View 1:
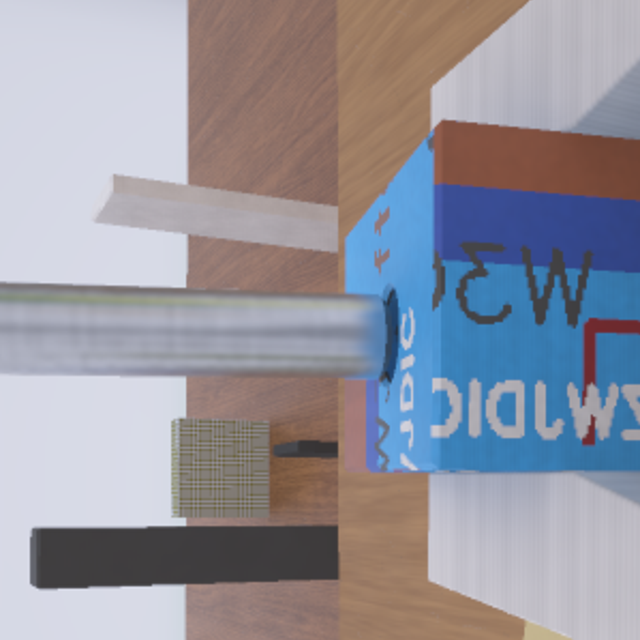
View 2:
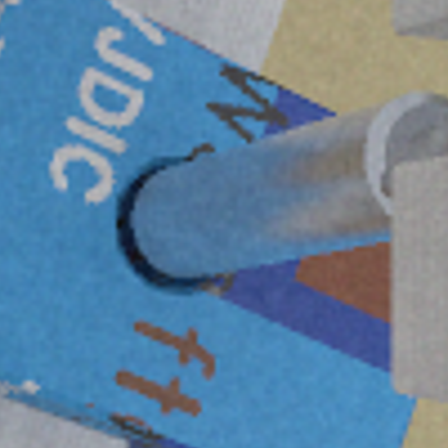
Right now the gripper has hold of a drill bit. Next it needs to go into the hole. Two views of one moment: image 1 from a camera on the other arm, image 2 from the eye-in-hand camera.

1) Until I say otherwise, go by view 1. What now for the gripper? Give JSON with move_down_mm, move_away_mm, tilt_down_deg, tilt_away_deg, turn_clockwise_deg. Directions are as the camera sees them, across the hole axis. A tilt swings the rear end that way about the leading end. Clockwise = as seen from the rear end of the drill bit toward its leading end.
{"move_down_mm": -0.1, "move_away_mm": 0.0, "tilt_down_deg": -1, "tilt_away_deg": 1, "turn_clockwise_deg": 0}
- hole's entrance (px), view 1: [387, 335]
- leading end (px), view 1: [384, 336]
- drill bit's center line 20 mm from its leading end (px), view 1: [87, 330]
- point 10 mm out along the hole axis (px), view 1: [244, 329]
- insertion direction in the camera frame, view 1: [0.97, 0.01, 0.26]
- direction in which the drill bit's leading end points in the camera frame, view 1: [0.96, -0.02, 0.27]
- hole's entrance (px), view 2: [178, 225]
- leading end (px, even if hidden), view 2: [180, 223]
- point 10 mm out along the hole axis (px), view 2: [260, 210]
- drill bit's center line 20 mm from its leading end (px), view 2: [359, 178]
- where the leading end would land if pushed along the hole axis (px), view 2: [179, 223]
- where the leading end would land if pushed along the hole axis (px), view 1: [387, 336]
